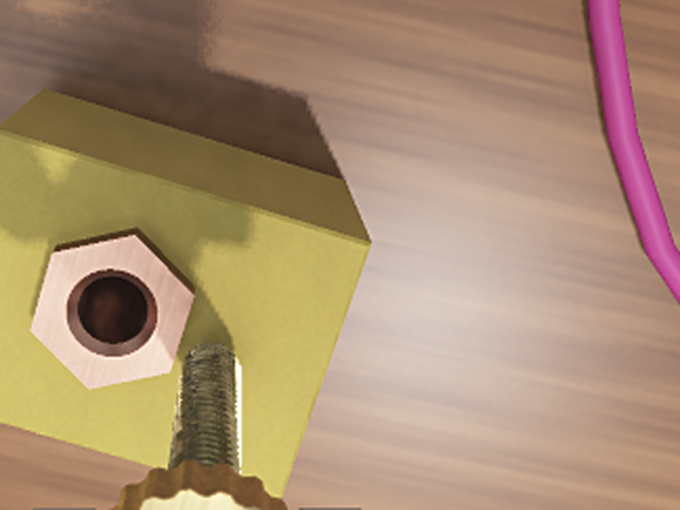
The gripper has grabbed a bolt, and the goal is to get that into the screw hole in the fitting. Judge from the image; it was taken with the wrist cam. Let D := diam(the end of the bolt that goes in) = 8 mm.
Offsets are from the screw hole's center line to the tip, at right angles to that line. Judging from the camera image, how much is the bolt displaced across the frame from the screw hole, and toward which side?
14 mm toward the right

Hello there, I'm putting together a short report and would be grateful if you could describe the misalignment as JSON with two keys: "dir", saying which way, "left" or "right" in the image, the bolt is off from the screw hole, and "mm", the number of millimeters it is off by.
{"dir": "right", "mm": 14}

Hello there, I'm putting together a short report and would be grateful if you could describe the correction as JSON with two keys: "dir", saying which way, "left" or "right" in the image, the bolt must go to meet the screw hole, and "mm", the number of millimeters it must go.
{"dir": "left", "mm": 14}

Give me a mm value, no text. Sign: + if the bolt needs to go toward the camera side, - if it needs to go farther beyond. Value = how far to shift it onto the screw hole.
5

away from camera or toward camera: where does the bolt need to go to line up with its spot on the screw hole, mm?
toward camera, 5 mm

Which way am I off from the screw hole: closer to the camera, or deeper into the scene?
Deeper into the scene.
